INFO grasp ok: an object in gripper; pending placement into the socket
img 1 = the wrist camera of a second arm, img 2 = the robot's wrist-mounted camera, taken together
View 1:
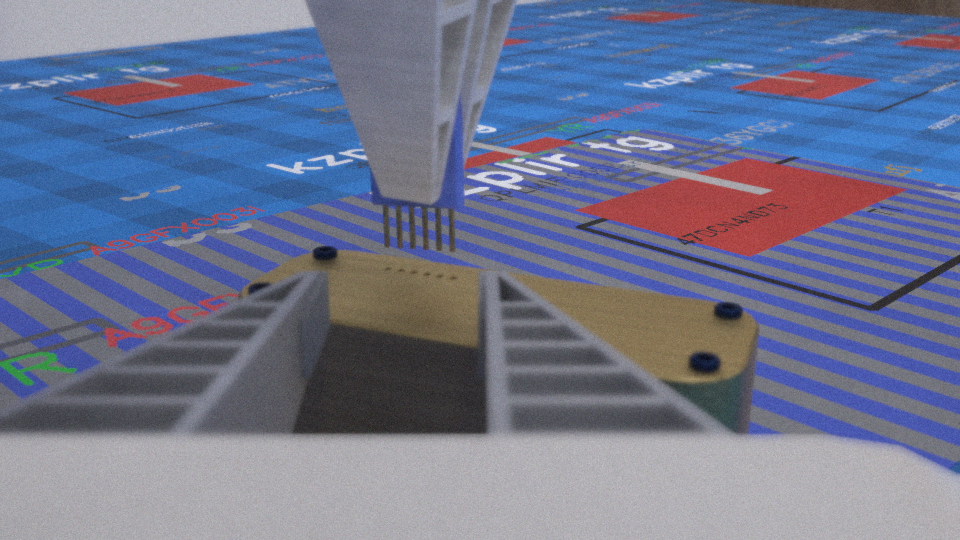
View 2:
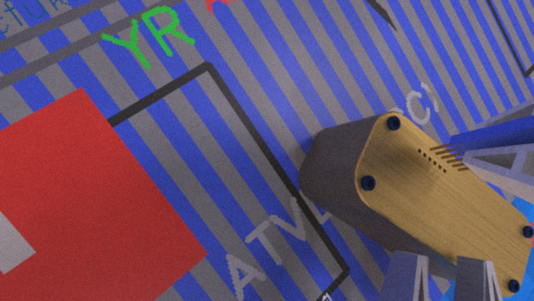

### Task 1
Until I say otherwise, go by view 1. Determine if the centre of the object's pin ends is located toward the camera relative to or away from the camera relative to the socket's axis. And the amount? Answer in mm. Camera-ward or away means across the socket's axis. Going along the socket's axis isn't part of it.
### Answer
away, 0.1 mm
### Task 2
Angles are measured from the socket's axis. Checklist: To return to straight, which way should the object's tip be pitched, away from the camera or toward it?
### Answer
The tip should be pitched 5.9° away from the camera.
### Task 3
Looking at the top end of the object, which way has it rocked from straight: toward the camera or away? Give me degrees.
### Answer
Away from the camera, 5.9°
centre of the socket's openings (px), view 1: (419, 272)
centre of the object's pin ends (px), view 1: (419, 249)
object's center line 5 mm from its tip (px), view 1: (418, 221)
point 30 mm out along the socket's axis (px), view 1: (417, 105)
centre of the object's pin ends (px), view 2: (444, 159)
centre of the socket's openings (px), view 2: (432, 160)
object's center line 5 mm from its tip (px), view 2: (459, 157)
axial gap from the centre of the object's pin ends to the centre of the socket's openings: 4.5 mm
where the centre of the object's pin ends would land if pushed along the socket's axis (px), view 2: (432, 160)
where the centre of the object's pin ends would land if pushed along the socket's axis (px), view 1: (419, 272)
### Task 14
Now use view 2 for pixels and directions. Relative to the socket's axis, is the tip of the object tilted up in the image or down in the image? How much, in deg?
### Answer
down, 6.0°
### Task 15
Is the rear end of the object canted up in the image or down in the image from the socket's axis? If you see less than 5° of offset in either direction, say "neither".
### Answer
up
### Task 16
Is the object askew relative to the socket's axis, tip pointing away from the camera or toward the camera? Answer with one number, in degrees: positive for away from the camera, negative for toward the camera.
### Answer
+0.4
